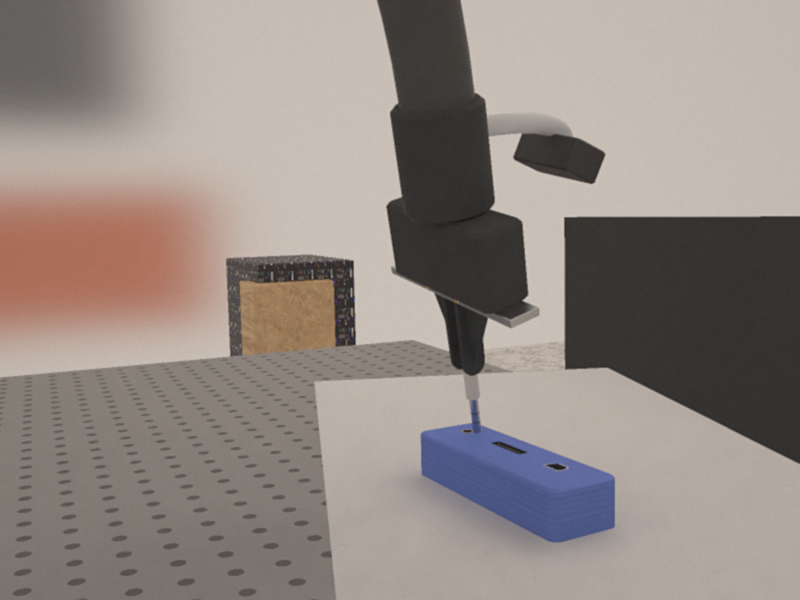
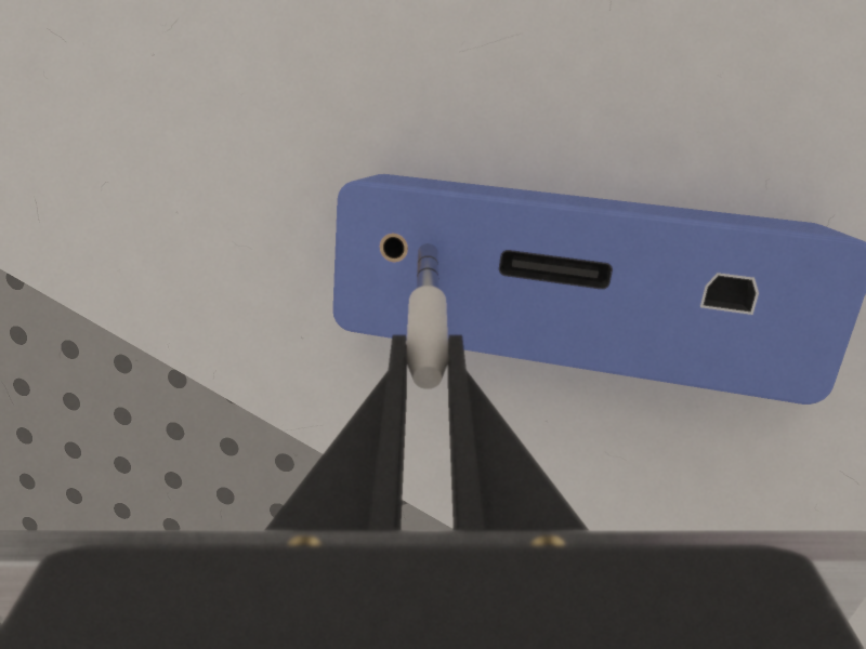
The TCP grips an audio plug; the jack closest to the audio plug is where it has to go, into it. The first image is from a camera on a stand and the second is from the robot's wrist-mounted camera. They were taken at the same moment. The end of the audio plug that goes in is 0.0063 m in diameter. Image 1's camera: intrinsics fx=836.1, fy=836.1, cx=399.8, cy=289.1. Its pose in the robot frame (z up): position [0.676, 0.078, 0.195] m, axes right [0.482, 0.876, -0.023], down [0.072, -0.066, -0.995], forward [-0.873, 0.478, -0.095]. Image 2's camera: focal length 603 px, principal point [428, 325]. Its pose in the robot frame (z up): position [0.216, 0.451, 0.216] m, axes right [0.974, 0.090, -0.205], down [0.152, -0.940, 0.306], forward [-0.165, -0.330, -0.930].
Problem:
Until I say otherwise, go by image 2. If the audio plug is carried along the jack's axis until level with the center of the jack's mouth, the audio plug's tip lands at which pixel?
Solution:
[429, 249]
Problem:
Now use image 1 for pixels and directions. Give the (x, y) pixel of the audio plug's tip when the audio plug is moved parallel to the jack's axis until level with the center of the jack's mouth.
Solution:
[477, 434]
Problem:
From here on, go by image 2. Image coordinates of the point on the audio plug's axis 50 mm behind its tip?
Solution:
[427, 345]
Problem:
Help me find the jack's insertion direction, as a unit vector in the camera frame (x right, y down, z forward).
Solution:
[0.21, -0.31, 0.93]
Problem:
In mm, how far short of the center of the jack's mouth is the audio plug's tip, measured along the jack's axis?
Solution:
2.2 mm
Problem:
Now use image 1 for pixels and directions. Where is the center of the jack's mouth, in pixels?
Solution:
[467, 431]
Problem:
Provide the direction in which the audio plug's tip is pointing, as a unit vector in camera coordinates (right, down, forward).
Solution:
[0.14, 0.90, 0.41]
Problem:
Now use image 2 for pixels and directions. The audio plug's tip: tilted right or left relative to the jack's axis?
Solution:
Left
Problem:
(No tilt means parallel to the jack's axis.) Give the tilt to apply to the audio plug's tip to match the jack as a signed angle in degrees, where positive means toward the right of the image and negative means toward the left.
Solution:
+11°
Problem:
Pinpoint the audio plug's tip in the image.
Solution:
[427, 251]
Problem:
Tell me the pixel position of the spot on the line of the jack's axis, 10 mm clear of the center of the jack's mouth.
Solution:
[385, 253]
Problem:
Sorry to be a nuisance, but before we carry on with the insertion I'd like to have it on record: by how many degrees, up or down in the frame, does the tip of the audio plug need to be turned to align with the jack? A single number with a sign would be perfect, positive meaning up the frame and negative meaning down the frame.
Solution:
-16°
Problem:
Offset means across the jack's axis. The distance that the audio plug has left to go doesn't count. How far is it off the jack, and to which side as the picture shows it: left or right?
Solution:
11.6 mm to the right
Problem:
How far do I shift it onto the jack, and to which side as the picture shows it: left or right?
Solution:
11.6 mm to the left
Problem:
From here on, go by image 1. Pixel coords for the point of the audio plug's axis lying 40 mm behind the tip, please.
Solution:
[471, 384]
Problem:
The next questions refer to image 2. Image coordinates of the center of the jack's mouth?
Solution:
[393, 247]
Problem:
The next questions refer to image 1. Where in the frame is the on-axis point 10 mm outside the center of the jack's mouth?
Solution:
[467, 417]
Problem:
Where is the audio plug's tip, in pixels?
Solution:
[477, 431]
